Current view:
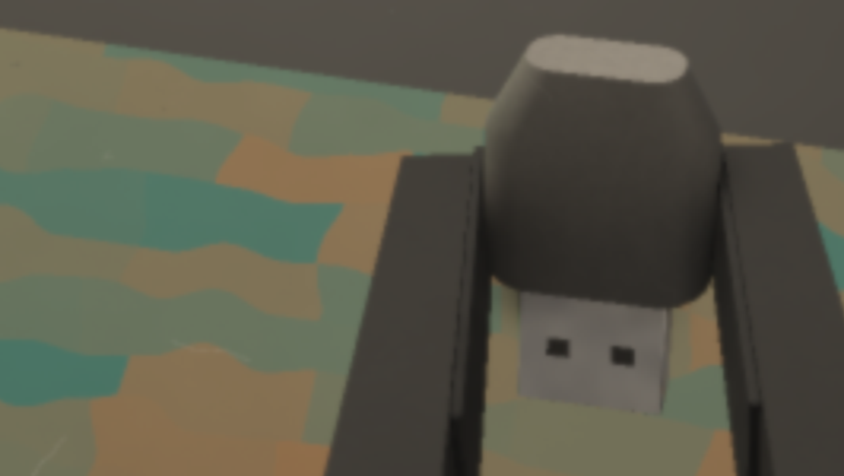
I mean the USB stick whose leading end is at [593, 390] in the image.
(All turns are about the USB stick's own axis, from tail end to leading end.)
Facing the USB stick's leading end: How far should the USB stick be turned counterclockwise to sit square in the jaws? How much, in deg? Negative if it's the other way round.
-11
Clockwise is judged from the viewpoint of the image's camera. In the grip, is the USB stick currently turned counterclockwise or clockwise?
Clockwise
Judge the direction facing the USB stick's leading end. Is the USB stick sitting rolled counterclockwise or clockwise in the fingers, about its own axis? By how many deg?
Counterclockwise, 11°
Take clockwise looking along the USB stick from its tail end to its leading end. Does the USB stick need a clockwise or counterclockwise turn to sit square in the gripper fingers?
Counterclockwise
